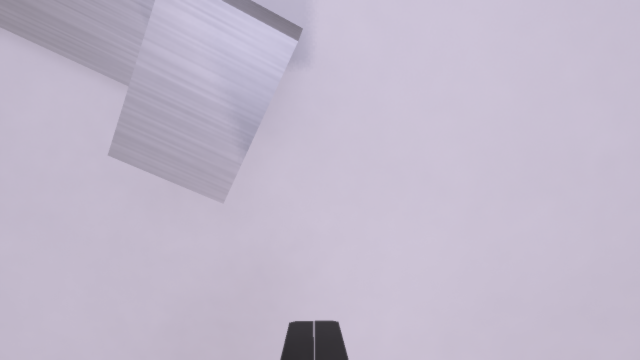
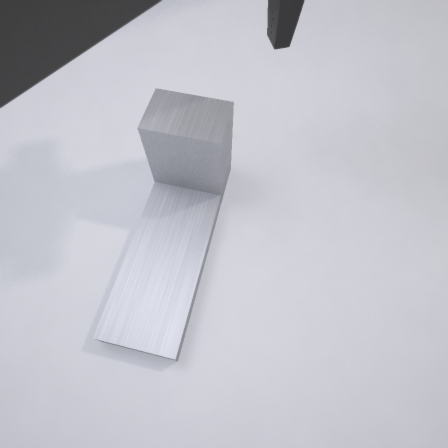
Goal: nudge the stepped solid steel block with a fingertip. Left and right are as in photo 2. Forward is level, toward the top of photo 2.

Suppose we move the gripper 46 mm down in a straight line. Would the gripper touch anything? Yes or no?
No
